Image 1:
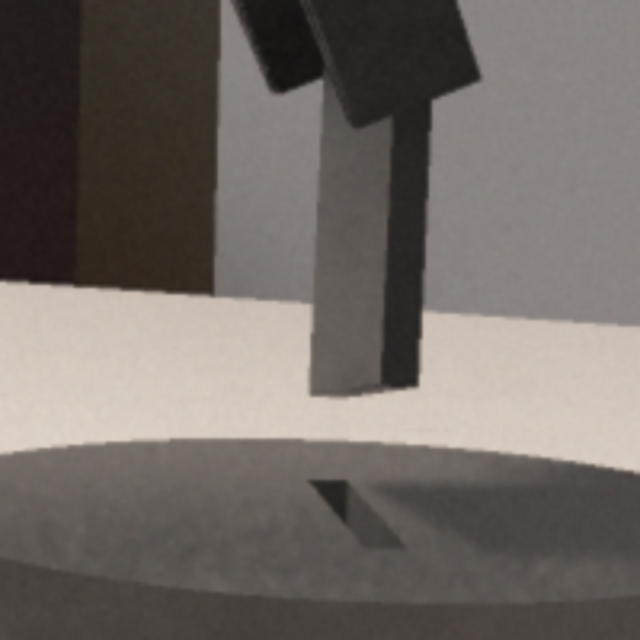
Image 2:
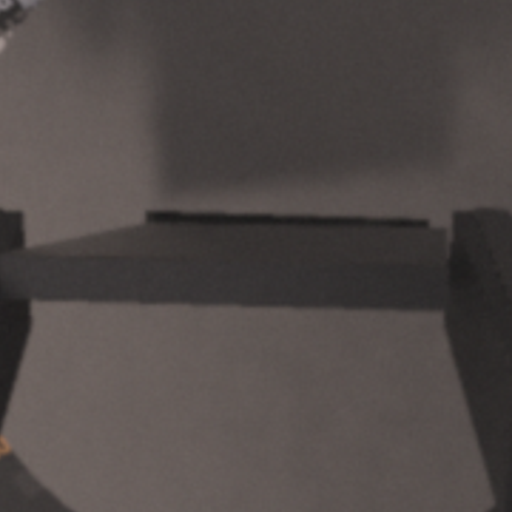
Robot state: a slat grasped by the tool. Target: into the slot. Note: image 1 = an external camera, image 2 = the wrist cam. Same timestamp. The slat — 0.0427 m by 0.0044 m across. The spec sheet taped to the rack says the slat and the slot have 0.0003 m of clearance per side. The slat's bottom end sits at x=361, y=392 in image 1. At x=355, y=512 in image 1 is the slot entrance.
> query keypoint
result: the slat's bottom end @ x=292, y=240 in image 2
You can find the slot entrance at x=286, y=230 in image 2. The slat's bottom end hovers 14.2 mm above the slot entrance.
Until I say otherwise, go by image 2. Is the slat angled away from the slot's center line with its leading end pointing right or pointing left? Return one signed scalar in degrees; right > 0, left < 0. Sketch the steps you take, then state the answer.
Leading end at x=292, y=240
50 mm back along its center line: x=224, y=276
If it were straight, that would be at x=318, y=306
The difference has a component of 93.7 px left
At about 10.34 px/mm, that's 93.7 / 10.34 = 9.1 mm
Its tail end leans asin(9.1 / 50) = 10° that way, so its leading end points right
Answer: 10
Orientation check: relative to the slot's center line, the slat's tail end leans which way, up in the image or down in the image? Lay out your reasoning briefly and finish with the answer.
Leading end at x=292, y=240
50 mm back along its center line: x=224, y=276
If it were straight, that would be at x=318, y=306
The difference has a component of 28.3 px up in the image
At about 10.31 px/mm, that's 28.3 / 10.31 = 2.7 mm
Its tail end leans asin(2.7 / 50) = 3° that way, so its leading end points down in the image
Answer: Up
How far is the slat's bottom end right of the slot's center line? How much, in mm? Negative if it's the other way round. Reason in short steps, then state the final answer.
Leading end at x=292, y=240, slot at x=286, y=230
Gap along the axis ≈ 14.2 mm
Pushed straight in, it lands at x=287, y=229
Its miss has a component of 0.6 px right
Scale that way ≈ 6.56 px/mm
Offset = 0.6 / 6.56 = 0.1 mm
Answer: 0.1
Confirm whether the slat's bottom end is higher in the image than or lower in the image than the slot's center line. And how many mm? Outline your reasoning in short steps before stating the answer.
Leading end at x=292, y=240, slot at x=286, y=230
Gap along the axis ≈ 14.2 mm
Pushed straight in, it lands at x=287, y=229
Its miss has a component of 1.4 px up in the image
Scale that way ≈ 6.55 px/mm
Offset = 1.4 / 6.55 = 0.2 mm
Answer: 0.2 mm higher
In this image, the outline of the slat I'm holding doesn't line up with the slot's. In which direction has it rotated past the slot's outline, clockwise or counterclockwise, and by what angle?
Counterclockwise, 2°.
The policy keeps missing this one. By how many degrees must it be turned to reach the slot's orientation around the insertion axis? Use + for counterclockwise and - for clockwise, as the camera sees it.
-2°
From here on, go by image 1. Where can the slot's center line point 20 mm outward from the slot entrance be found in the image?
x=360, y=343
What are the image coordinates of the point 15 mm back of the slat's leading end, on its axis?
x=367, y=264
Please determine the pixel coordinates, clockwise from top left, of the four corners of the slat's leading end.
x=308, y=396, x=380, y=385, x=419, y=388, x=343, y=398
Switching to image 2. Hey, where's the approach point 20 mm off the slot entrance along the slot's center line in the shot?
x=293, y=247
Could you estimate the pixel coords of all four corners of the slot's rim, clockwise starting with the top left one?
x=145, y=210, x=429, y=218, x=428, y=250, x=144, y=242
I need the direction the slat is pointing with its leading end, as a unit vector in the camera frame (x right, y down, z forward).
[0.18, 0.04, 0.98]
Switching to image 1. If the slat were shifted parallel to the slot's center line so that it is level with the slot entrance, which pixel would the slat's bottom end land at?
x=357, y=513
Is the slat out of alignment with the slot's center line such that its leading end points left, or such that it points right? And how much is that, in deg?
1° left
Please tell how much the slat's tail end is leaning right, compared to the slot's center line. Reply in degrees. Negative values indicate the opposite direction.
1
